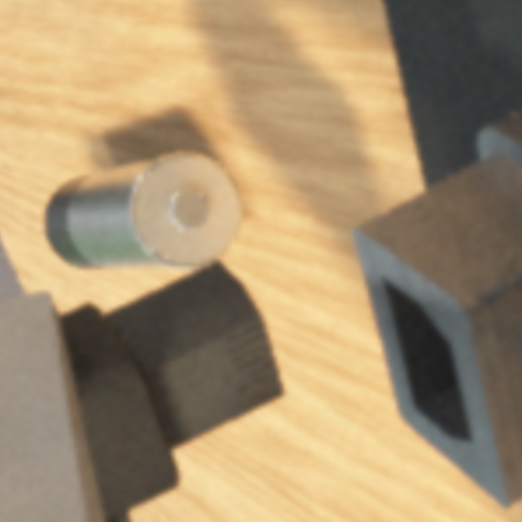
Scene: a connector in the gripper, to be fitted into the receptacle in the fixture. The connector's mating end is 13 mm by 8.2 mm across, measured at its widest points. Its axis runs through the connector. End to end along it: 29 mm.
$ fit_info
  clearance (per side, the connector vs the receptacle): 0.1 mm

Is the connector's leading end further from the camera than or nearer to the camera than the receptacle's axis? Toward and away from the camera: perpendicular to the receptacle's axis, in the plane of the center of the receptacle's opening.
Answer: further

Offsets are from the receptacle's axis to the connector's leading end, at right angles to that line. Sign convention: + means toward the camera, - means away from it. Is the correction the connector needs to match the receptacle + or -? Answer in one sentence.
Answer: The correction is +.

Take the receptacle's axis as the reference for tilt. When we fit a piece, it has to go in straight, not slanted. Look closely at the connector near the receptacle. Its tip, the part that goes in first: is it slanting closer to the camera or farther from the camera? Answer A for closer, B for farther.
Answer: A

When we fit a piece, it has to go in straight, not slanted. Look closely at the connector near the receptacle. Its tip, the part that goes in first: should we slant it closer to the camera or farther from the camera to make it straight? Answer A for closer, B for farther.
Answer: B

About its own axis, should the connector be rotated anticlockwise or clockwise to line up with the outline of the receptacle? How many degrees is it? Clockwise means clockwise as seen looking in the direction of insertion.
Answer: anticlockwise, 1°

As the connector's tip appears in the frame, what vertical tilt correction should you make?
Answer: Tip tilted up

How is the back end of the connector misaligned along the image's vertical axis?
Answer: Tilted up

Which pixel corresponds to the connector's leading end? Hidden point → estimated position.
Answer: (256, 334)

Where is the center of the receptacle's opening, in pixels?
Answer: (429, 368)

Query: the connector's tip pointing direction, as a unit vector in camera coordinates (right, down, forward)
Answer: [0.90, -0.42, 0.14]

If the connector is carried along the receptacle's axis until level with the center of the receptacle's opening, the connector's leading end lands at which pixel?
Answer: (275, 324)

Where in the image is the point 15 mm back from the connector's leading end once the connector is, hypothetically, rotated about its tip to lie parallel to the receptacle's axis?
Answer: (113, 411)
